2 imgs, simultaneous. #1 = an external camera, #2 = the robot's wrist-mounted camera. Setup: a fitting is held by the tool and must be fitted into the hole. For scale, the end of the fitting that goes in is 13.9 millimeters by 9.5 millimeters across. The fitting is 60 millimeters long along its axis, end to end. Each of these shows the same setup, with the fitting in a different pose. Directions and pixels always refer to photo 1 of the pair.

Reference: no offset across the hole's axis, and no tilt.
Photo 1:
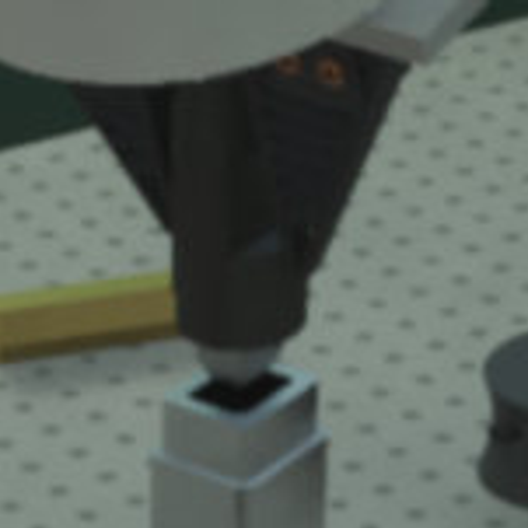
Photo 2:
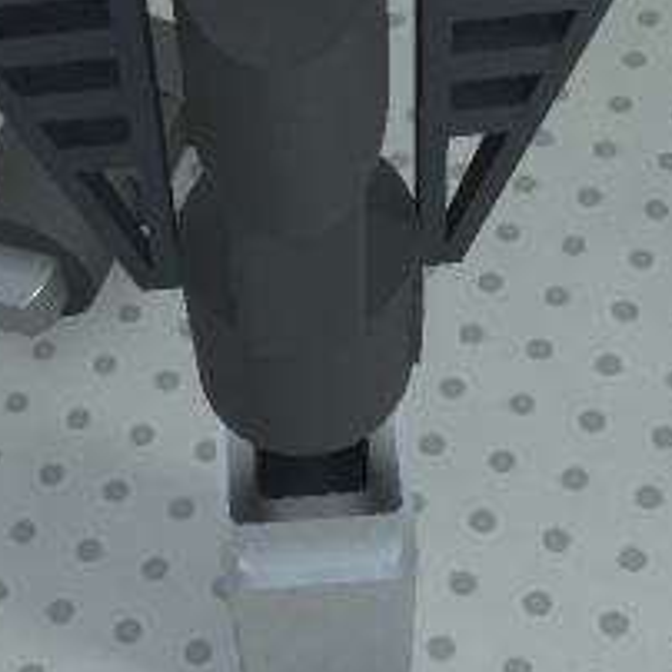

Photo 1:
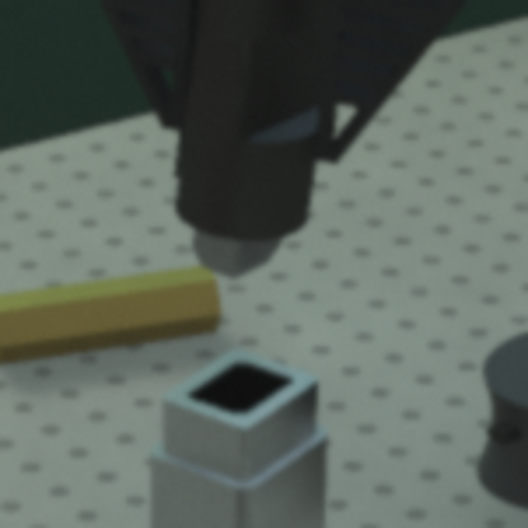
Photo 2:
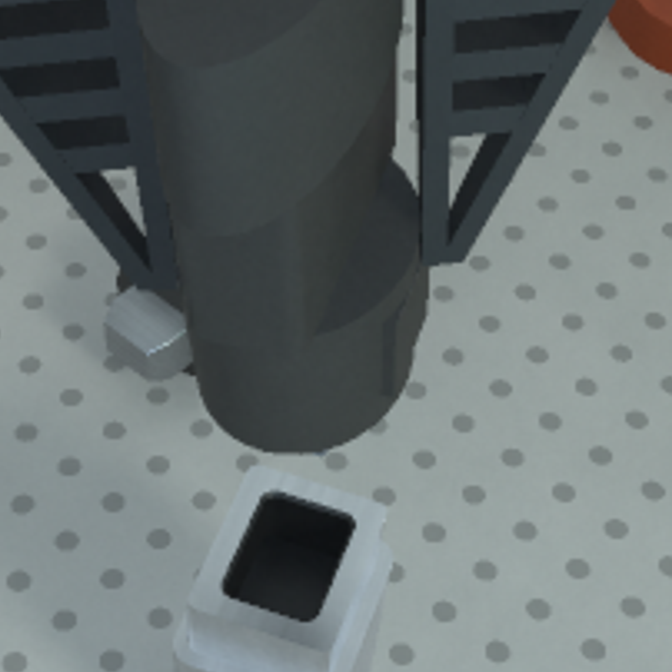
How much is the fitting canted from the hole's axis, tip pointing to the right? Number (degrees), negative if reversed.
-7
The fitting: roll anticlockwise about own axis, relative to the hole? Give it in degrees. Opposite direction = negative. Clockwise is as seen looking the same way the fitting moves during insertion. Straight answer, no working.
0
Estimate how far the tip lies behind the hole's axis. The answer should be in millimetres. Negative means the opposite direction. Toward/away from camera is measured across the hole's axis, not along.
-2.0
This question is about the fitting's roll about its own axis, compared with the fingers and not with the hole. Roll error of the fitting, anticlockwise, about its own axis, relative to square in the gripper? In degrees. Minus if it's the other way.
-22
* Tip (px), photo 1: [234, 264]
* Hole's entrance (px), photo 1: [240, 387]
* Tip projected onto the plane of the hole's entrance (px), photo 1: [232, 393]

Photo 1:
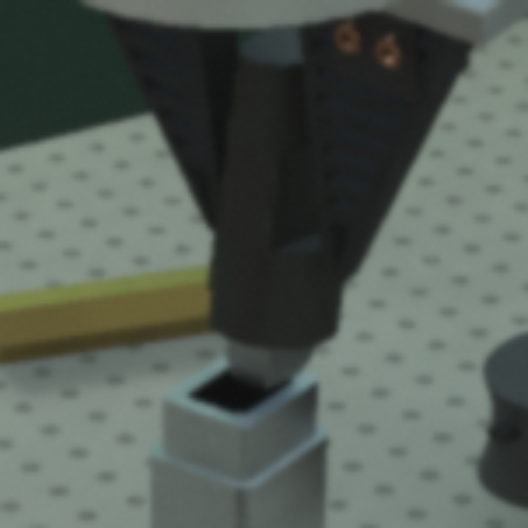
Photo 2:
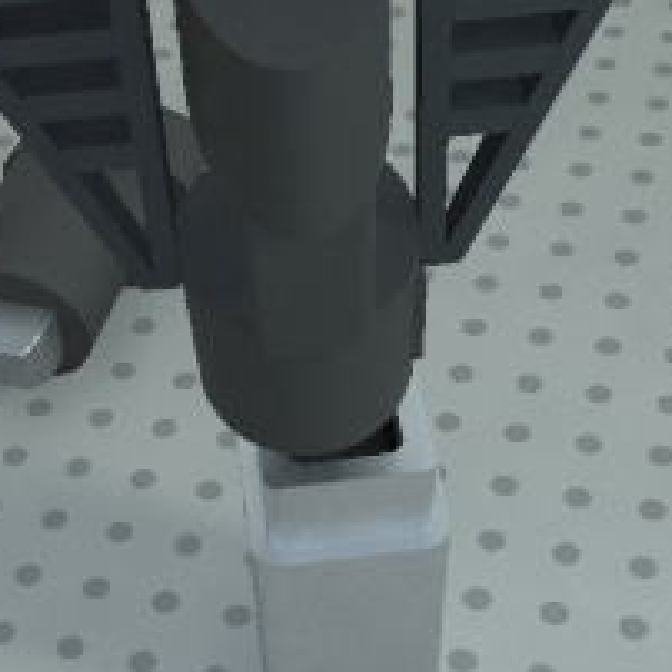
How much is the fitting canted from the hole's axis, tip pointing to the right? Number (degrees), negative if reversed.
-6
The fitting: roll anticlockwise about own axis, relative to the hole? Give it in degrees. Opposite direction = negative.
-1
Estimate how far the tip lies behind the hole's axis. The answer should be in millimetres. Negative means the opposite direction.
0.5
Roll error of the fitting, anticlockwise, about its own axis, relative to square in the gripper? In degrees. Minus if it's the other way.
3
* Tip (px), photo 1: [266, 375]
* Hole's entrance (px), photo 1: [240, 387]
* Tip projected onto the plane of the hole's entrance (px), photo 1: [266, 386]

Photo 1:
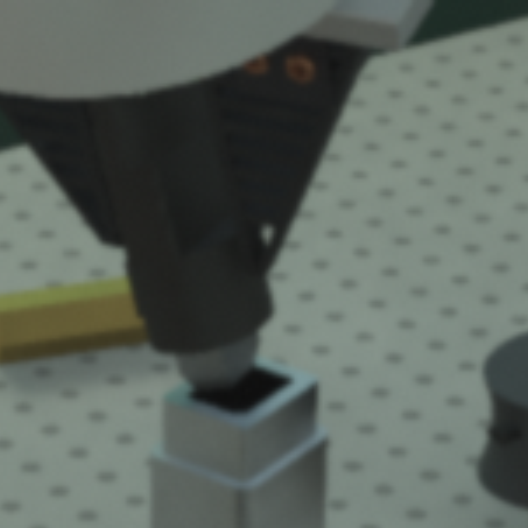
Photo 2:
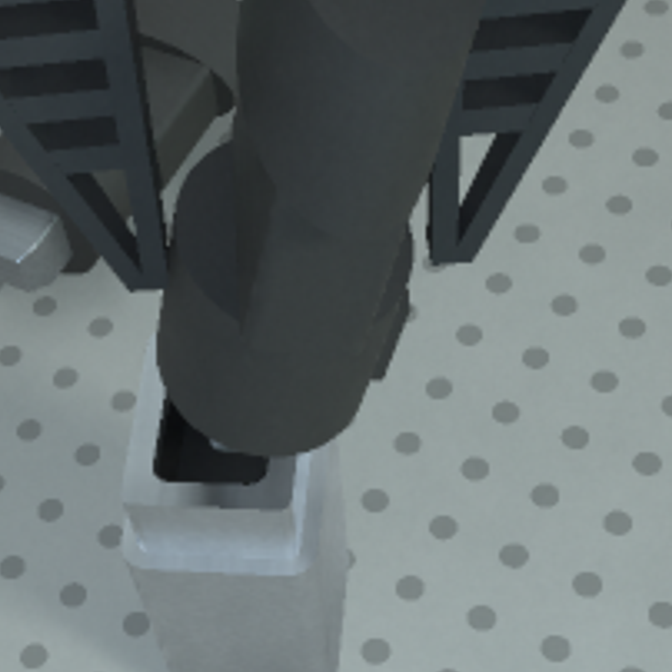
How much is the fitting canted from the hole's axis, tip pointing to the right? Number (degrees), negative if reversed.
14
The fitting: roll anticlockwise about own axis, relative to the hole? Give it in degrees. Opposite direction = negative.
9
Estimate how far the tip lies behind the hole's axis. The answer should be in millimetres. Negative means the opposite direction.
2.1
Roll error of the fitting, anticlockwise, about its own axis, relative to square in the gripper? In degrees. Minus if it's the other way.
0
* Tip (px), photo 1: [224, 376]
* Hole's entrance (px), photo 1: [240, 387]
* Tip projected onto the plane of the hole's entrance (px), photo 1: [224, 381]

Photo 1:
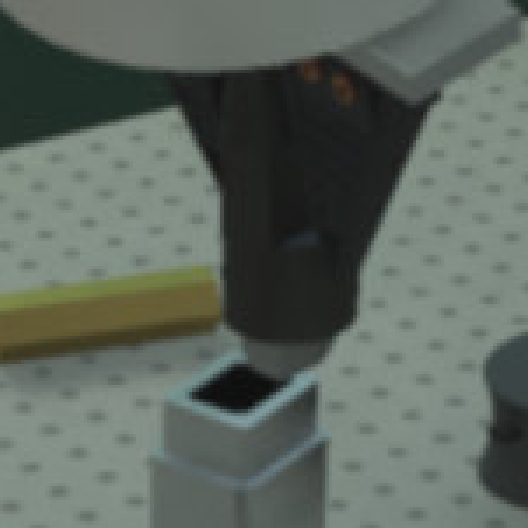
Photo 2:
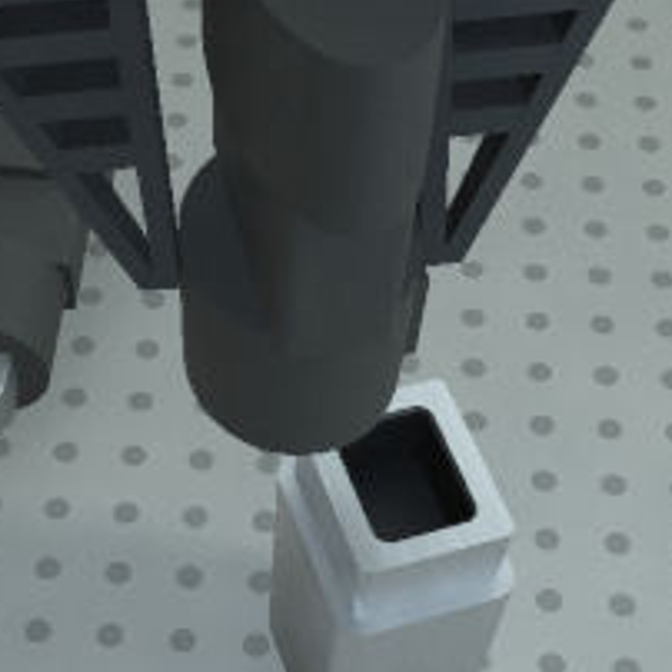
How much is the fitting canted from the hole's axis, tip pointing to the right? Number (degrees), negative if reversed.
-1
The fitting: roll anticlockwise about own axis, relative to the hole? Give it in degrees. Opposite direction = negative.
-5
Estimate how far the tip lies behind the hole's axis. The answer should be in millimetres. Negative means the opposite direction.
-11.2
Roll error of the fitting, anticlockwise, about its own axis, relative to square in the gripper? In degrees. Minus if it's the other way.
10
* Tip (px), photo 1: [287, 365]
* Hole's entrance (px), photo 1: [240, 387]
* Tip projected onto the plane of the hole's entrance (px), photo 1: [286, 420]
